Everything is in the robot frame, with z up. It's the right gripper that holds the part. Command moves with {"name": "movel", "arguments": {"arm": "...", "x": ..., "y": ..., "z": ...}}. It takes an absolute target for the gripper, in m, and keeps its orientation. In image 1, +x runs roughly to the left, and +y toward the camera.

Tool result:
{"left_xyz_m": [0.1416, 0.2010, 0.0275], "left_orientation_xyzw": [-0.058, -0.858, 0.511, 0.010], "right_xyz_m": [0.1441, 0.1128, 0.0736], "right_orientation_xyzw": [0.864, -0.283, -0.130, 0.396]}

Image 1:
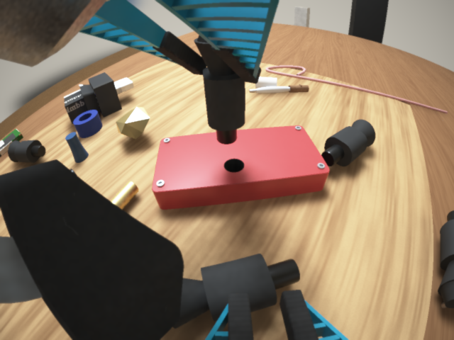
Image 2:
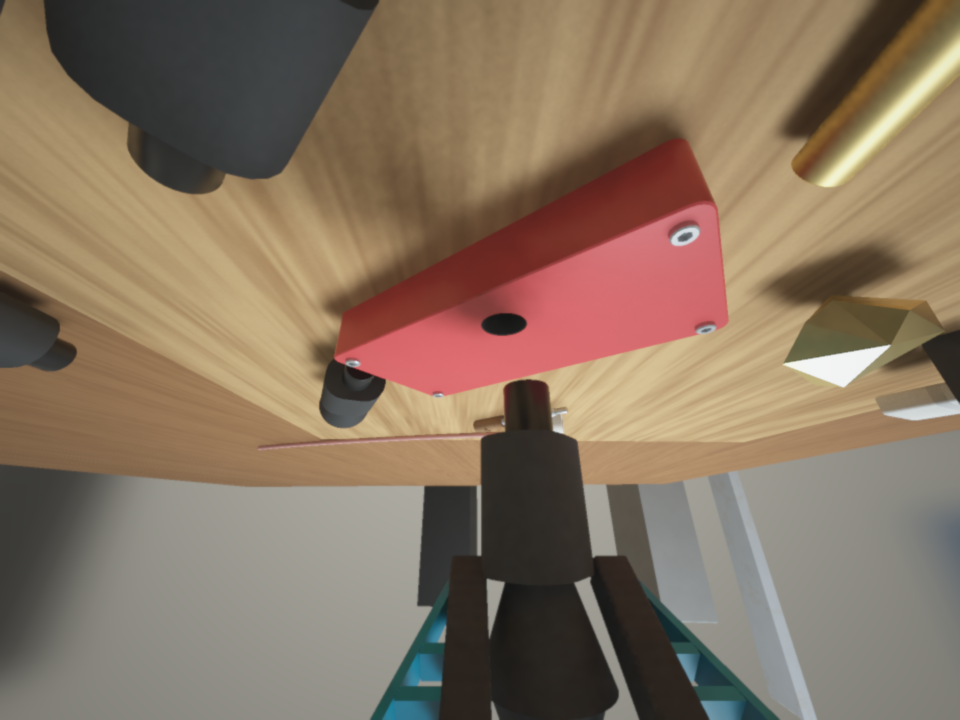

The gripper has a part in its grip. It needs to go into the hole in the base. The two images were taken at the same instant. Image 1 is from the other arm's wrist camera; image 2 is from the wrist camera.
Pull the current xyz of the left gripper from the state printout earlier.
[0.1416, 0.2010, 0.0275]
